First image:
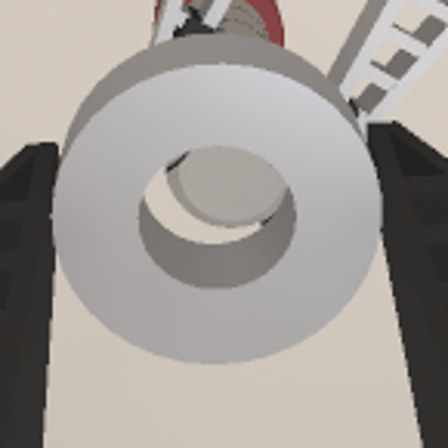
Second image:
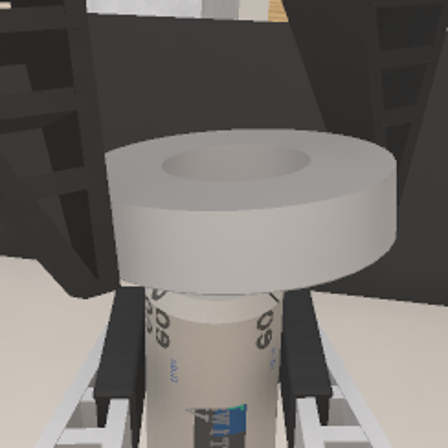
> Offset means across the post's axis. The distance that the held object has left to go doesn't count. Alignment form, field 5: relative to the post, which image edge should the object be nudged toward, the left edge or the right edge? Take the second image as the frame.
Left edge

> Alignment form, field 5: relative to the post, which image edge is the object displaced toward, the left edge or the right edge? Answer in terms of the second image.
Right edge

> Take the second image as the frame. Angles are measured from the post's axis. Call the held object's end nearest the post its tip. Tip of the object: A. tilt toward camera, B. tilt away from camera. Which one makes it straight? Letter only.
B

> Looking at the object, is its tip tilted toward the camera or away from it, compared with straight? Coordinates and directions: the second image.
toward

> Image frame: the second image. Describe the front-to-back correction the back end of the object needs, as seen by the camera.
Leaning toward the camera

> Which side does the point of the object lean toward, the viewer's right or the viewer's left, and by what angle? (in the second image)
The viewer's right, 4°
